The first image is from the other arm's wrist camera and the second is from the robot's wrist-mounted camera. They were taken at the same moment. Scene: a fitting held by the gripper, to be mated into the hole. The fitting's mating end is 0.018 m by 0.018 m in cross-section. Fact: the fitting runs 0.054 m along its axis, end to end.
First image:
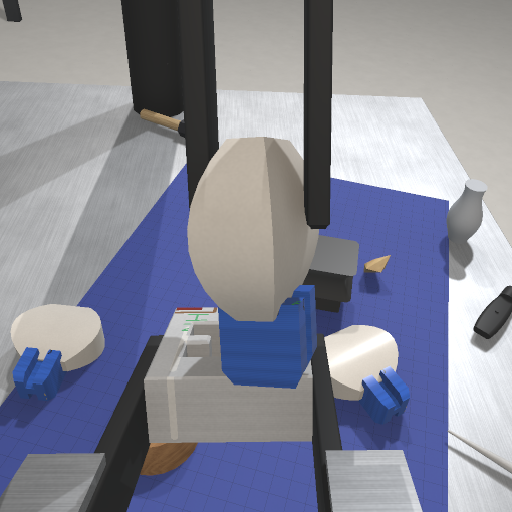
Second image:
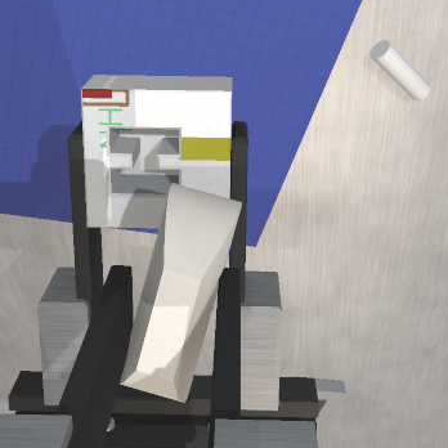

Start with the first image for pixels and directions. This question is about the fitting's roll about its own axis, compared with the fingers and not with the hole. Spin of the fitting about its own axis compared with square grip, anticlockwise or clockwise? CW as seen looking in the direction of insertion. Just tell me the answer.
Clockwise
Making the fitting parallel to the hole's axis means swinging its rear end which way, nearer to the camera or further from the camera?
Nearer
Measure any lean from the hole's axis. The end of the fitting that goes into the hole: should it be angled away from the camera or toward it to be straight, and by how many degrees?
Away from the camera, 9°
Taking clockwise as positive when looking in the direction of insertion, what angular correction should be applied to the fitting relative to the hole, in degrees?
-14°
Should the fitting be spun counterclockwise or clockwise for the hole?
Counterclockwise
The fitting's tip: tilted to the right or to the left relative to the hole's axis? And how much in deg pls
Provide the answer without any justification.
1° right
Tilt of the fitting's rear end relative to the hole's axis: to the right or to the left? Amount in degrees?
1° left
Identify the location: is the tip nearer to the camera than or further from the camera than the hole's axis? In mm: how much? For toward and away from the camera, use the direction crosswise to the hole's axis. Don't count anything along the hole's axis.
24 mm nearer
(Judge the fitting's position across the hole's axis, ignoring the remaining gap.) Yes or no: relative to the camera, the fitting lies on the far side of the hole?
No
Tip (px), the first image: (272, 374)
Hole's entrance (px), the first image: (222, 337)
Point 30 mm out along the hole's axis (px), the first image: (217, 233)
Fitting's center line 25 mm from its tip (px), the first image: (267, 268)
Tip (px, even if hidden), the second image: (195, 245)
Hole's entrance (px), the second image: (144, 162)
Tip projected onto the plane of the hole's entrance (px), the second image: (196, 240)
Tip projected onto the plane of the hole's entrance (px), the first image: (273, 384)
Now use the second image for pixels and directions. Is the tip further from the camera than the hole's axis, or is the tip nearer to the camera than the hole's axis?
Further
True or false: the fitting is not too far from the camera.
False
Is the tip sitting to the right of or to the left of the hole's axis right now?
Right
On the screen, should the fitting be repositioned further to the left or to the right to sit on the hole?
It should be repositioned further to the left.
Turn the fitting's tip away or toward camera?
toward
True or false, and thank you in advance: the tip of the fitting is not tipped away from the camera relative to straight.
False
